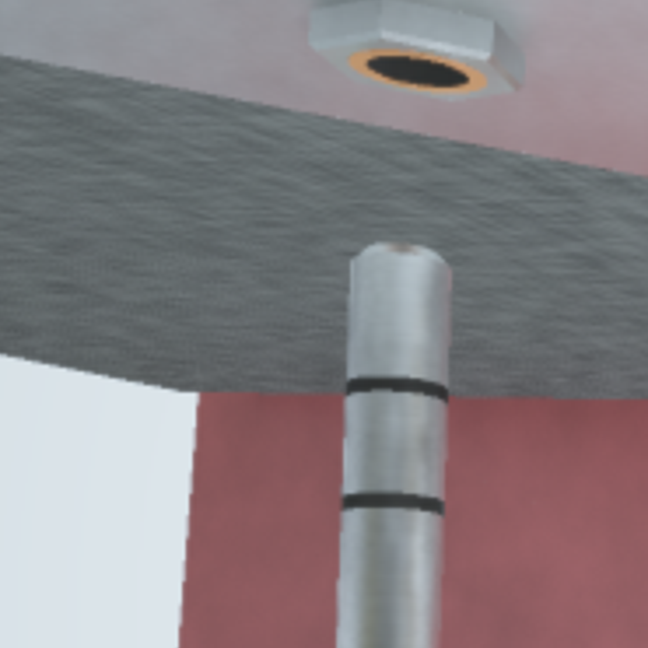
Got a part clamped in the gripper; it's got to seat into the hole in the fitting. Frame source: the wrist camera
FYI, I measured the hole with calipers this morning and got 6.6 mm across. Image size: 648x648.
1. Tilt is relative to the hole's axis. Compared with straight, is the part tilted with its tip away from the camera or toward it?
It's tilted with its tip away from the camera.
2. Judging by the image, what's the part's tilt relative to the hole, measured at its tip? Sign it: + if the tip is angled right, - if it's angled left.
-2°
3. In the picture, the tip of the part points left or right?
left
